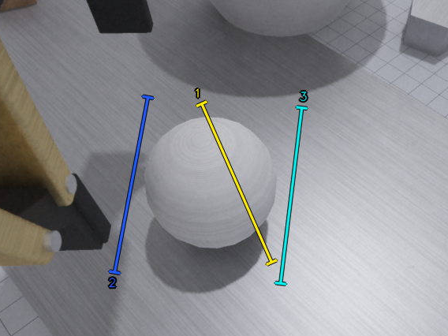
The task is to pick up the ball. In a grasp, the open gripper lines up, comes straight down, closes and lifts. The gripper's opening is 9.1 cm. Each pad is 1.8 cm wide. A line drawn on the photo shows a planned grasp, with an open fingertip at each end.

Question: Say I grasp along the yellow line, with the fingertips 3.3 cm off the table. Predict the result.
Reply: It's held firmly, and lifts cleanly.
